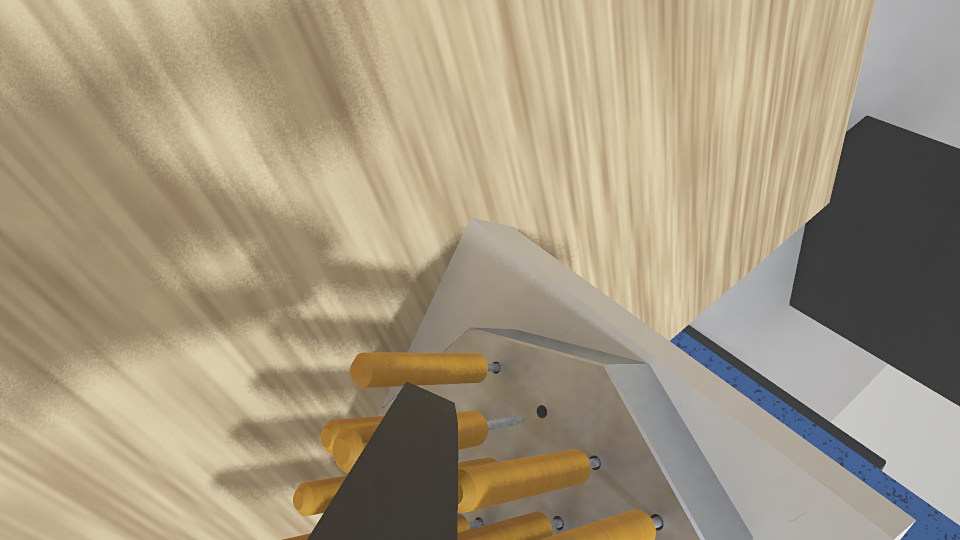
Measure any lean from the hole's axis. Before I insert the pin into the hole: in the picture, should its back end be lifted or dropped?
Lifted

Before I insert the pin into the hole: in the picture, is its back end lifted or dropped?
Dropped

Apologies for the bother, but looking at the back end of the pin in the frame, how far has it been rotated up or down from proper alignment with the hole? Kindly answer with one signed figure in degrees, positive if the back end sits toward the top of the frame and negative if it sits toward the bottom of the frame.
-2°

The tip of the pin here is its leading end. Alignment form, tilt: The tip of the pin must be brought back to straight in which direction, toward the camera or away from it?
The tip must be brought back 7° toward the camera.

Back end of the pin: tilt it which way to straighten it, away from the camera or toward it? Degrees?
Away from the camera, 7°

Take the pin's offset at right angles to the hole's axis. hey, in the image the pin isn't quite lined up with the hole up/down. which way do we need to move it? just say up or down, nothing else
up

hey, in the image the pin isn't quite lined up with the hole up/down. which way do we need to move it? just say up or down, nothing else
up

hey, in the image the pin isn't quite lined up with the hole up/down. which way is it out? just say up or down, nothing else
down

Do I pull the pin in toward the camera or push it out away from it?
Pull it in toward the camera, 1 mm.

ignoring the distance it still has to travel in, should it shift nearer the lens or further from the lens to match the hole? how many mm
nearer the lens, 1 mm

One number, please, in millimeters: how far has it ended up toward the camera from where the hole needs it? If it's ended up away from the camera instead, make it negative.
-1 mm
